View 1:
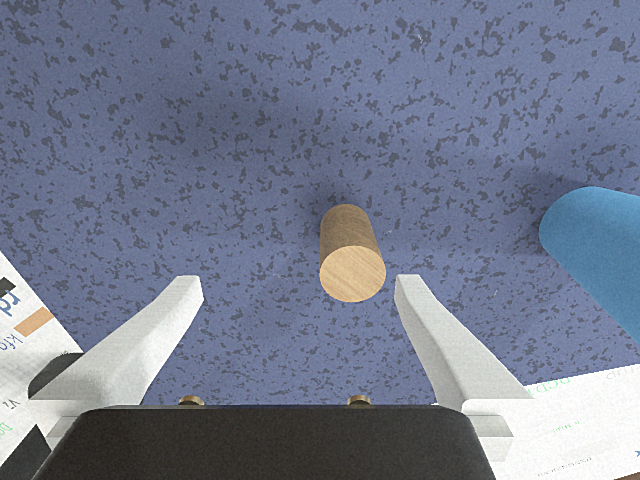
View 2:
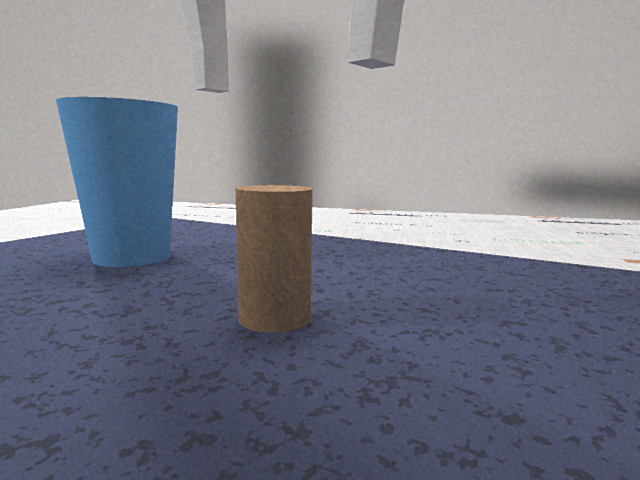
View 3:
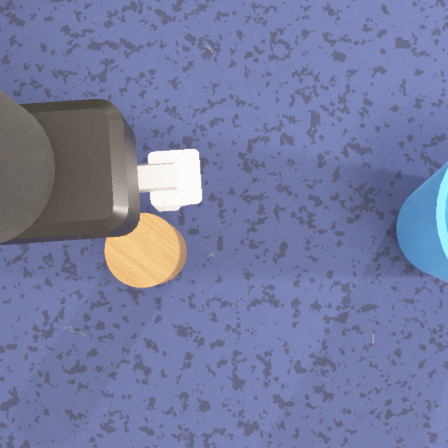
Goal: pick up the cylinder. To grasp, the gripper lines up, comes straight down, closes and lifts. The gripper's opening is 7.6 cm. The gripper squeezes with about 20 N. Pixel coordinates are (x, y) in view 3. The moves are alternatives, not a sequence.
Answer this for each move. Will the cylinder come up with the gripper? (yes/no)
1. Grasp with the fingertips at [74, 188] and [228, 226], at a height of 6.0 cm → no
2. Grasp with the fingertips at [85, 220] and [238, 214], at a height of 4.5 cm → no
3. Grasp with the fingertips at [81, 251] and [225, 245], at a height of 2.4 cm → yes
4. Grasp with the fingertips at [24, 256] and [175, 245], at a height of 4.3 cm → no
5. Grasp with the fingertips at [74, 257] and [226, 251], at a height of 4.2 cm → yes
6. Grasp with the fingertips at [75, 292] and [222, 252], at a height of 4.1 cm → yes
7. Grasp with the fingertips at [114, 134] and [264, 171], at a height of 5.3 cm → no
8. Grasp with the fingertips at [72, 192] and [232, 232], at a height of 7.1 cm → no
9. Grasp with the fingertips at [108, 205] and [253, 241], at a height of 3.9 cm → no
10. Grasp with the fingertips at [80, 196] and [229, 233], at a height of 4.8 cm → no
